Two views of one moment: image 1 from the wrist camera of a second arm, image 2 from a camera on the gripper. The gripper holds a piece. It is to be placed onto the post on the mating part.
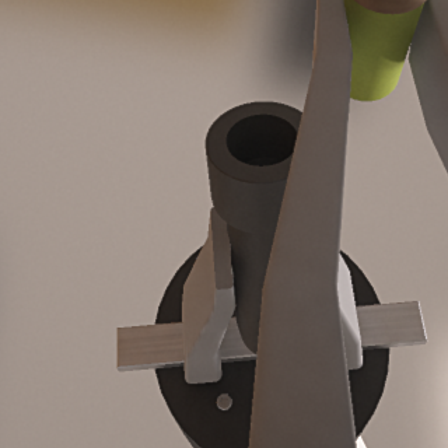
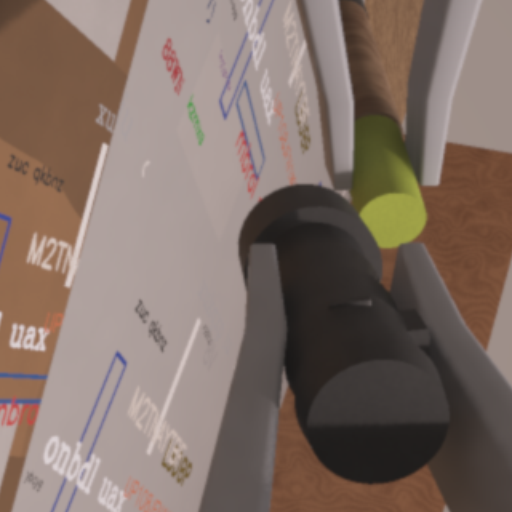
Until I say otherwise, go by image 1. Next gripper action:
Tilt the piece's rear end 7° left and 19° farther from the camera, pivoting on its leading end. Move the piece 19.1 mm right and 11.8 mm farther from the camera. Then slide it straight on.
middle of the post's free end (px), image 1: (363, 69)
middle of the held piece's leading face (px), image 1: (262, 139)
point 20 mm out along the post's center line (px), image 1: (352, 113)
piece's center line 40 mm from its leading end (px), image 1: (268, 253)
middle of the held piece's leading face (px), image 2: (301, 245)
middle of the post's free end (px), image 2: (391, 221)
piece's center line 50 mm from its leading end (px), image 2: (345, 349)
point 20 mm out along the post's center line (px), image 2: (407, 280)
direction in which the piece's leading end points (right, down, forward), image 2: [0.01, -0.37, 0.93]
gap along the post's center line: 16.7 mm
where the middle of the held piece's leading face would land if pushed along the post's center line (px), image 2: (294, 196)
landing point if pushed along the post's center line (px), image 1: (263, 104)

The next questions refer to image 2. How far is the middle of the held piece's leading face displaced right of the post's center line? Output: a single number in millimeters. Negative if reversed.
-19.1
